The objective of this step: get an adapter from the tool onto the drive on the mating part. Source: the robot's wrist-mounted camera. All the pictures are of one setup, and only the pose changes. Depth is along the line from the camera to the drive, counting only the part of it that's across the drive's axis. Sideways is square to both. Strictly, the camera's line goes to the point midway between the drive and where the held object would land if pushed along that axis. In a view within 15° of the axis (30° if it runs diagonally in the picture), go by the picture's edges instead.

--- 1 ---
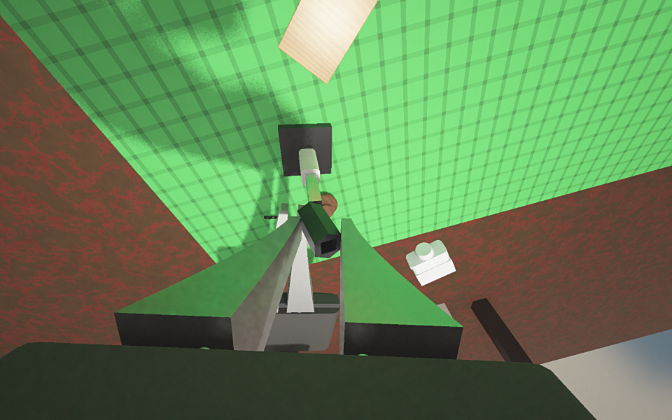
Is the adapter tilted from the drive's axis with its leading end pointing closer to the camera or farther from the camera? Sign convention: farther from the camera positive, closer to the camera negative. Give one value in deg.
1
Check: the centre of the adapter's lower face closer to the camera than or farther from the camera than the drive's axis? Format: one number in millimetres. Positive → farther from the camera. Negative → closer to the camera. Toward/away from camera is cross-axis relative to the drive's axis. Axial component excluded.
0
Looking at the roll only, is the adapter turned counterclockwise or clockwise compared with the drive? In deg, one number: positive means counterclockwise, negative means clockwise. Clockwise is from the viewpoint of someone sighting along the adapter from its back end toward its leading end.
0
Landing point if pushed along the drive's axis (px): (308, 207)
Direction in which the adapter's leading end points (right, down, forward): [-0.40, -0.54, 0.74]

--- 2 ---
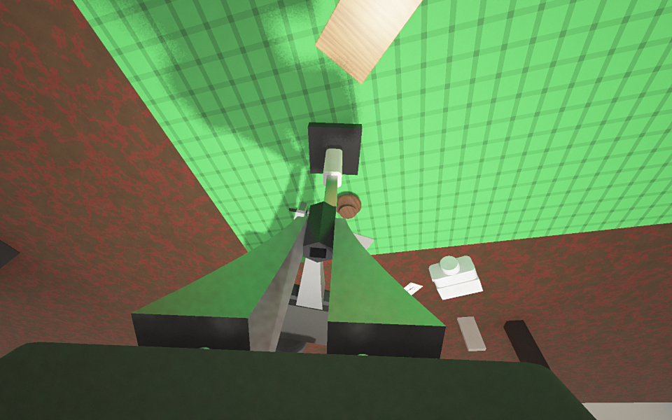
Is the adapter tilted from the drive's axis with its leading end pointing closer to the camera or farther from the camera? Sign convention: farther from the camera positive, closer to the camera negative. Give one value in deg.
-3
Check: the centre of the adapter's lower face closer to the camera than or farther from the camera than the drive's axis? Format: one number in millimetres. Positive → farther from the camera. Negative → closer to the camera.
-3
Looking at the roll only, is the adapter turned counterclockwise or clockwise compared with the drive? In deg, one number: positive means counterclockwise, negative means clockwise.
-4
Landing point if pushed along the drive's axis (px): (323, 206)
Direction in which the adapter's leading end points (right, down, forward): [0.05, -0.69, 0.72]

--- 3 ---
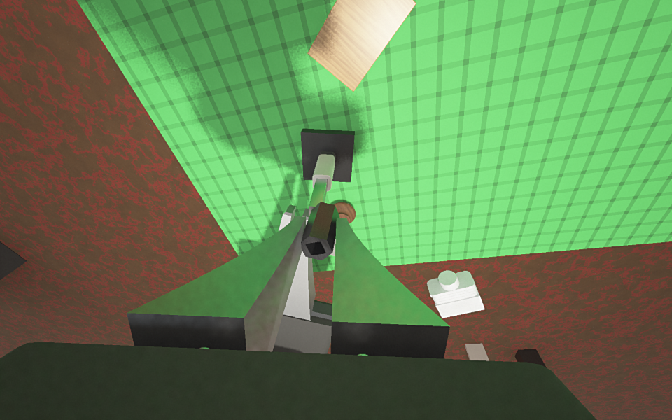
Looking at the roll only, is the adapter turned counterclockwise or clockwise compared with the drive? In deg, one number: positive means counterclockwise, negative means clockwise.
21
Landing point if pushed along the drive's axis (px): (325, 212)
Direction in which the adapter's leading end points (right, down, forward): [0.13, -0.58, 0.80]

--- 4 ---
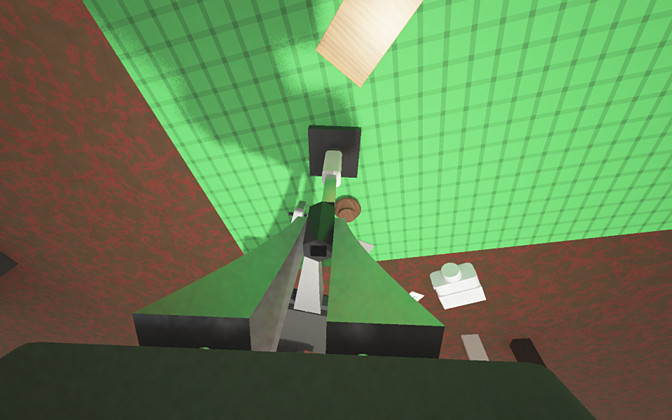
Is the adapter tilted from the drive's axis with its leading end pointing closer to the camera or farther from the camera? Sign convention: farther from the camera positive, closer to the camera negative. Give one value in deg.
-3
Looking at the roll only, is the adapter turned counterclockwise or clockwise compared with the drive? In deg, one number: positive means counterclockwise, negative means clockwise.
0
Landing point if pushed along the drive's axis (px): (323, 206)
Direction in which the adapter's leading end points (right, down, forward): [0.03, -0.64, 0.76]

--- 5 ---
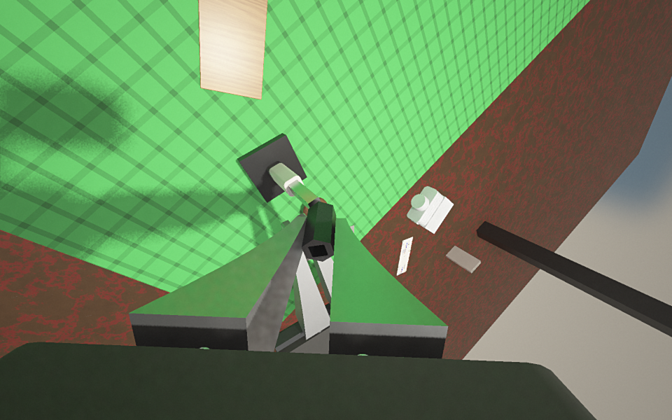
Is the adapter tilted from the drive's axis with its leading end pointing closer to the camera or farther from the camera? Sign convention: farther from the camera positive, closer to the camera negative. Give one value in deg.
12
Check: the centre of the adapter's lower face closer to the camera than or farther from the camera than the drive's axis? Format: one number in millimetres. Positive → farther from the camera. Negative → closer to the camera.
2
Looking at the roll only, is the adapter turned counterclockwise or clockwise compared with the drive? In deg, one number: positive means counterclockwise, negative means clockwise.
-6
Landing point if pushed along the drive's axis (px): (316, 206)
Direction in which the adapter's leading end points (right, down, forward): [0.03, -0.64, 0.76]

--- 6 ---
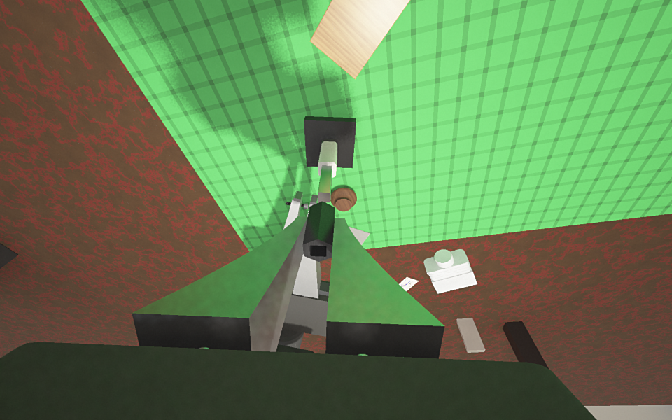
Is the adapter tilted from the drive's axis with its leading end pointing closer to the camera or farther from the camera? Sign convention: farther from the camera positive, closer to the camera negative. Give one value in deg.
0
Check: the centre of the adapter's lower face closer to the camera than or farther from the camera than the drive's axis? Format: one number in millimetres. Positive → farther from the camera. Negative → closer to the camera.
0
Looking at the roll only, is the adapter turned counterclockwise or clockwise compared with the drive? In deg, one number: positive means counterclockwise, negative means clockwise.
0
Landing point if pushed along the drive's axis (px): (324, 197)
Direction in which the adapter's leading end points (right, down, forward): [0.03, -0.64, 0.76]

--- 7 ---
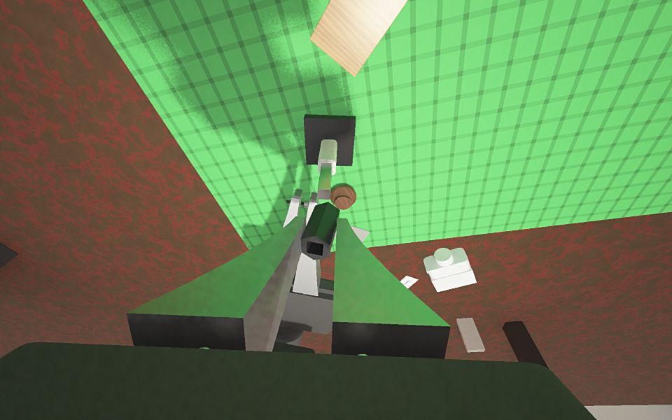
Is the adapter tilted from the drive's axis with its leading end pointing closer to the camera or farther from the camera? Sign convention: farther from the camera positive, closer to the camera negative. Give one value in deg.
3
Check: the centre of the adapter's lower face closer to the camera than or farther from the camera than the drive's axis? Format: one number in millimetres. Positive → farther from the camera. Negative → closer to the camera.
2
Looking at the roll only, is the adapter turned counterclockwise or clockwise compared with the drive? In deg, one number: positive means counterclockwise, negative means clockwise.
-4
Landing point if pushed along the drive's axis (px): (328, 197)
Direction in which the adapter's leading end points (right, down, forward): [0.18, -0.58, 0.80]

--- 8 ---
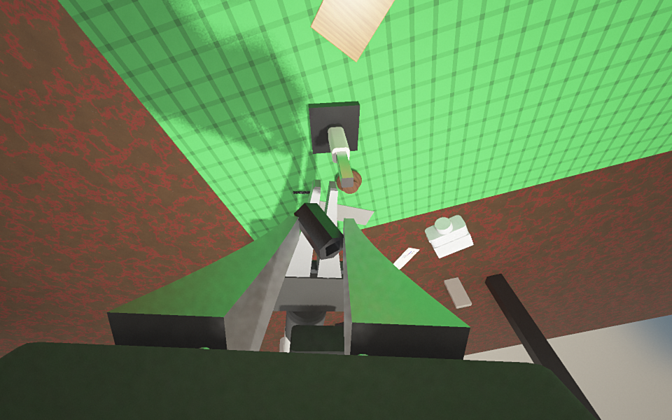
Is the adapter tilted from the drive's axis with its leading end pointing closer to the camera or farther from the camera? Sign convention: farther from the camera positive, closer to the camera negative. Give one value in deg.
-3
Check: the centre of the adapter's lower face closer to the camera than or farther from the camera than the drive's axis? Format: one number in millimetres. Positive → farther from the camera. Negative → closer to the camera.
-3
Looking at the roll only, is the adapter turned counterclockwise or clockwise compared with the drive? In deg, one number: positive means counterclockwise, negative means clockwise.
1
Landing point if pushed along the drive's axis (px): (305, 185)
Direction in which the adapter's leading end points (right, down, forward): [-0.53, -0.60, 0.60]
